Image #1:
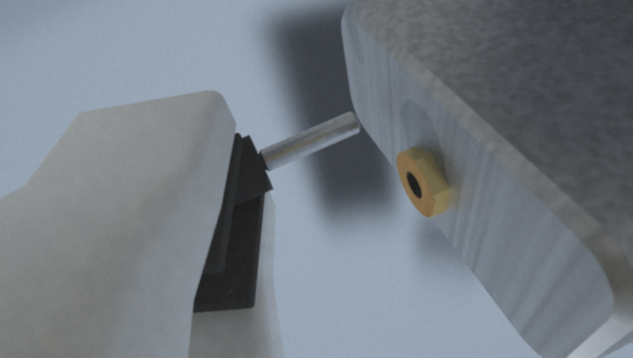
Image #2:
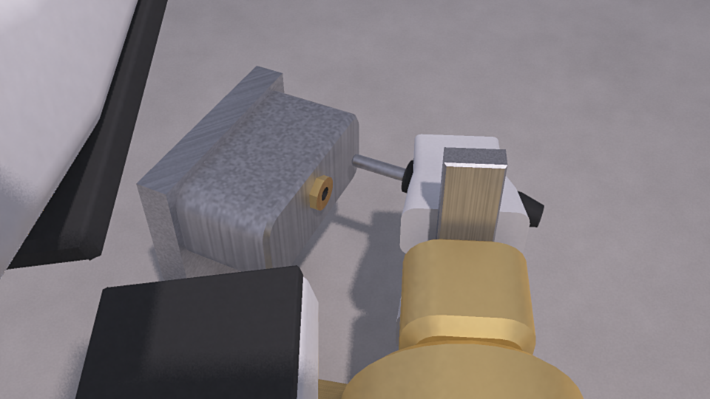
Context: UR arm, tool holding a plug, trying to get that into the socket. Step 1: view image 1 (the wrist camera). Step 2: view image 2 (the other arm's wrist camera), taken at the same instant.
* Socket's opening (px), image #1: (414,184)
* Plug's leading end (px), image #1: (357,120)
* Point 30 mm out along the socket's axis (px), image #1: (222,270)
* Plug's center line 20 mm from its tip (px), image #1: (250,166)
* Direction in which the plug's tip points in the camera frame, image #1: [0.91, -0.40, 0.08]
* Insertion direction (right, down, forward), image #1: [0.91, -0.40, 0.09]
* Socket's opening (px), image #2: (324,193)
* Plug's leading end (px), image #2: (353,159)
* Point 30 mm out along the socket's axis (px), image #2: (420,226)
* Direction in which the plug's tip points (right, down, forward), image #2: [-0.90, -0.29, 0.32]
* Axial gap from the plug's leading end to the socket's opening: 1 mm
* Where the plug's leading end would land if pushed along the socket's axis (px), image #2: (350,158)
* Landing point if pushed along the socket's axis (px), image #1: (362,118)
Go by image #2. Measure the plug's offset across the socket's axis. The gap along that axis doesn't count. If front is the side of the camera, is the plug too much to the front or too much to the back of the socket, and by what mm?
Too much to the back, 12 mm.
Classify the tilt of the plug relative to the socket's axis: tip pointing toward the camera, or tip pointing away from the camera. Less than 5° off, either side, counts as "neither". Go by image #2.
neither
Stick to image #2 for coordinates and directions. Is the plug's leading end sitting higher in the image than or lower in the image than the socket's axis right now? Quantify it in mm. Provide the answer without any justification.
Higher, 12 mm
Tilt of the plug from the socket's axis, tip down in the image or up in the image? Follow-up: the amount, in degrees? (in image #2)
Down, 1°
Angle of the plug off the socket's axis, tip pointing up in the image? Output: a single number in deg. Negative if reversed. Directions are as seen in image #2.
-1
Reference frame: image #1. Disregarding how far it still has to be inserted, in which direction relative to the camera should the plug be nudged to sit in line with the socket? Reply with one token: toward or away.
toward
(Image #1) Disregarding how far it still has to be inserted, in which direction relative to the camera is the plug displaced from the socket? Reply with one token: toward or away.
away
